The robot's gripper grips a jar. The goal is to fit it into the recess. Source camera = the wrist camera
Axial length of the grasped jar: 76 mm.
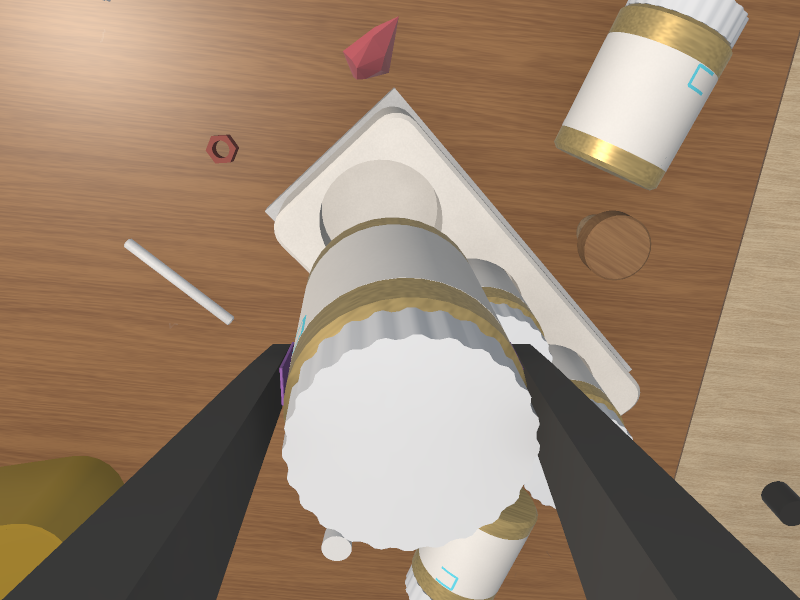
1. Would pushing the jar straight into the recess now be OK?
Yes. It's lined up and straight, so guide it straight in.

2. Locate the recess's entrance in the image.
(381, 222)

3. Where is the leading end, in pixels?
(391, 298)

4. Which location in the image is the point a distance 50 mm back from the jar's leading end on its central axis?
(402, 381)

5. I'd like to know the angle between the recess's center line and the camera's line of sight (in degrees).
15°

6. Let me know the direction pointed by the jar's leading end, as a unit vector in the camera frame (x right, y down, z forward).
[-0.07, -0.39, 0.92]

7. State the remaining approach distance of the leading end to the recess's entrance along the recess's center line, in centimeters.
8.90 cm

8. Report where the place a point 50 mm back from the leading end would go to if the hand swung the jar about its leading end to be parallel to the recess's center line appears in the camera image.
(401, 382)

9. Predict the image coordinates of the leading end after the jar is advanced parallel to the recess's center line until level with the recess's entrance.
(381, 220)

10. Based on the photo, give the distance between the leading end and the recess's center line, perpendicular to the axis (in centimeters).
0.08 cm
